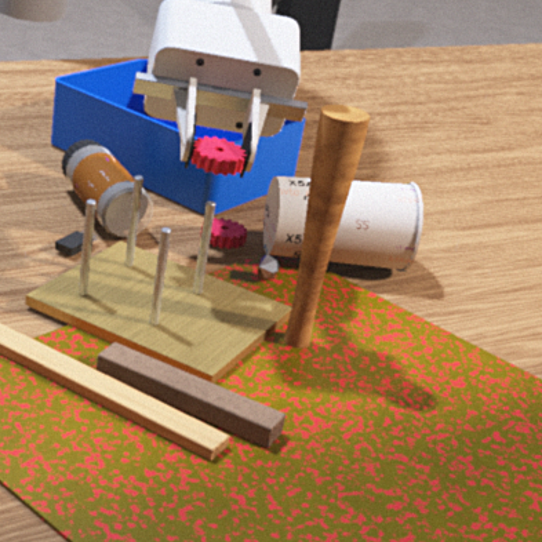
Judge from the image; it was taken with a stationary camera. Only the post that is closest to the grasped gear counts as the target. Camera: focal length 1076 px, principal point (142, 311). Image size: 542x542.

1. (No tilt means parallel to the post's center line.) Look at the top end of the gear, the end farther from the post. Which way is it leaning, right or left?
Right

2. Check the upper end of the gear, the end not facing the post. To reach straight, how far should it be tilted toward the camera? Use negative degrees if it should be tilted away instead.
-4°

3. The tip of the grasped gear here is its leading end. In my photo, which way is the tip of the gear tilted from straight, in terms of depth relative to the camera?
Away from the camera

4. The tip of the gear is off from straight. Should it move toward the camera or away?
toward
